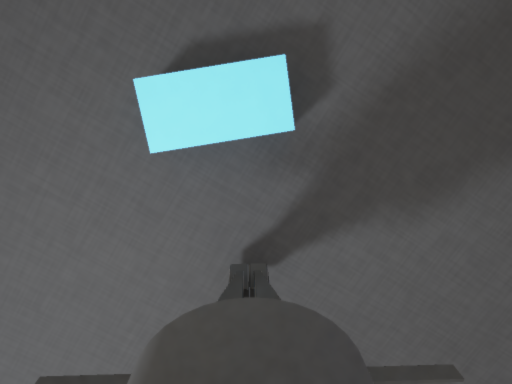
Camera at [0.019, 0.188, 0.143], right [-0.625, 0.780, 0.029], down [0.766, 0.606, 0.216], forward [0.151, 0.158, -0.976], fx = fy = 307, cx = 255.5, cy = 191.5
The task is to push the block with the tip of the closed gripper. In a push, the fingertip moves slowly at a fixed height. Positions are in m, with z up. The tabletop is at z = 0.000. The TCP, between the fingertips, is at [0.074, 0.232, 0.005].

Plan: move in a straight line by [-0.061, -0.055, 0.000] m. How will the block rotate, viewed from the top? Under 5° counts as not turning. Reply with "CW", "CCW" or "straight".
CCW

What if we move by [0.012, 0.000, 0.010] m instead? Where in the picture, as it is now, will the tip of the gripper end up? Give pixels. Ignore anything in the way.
[233, 299]

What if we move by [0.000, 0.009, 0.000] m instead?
[262, 281]
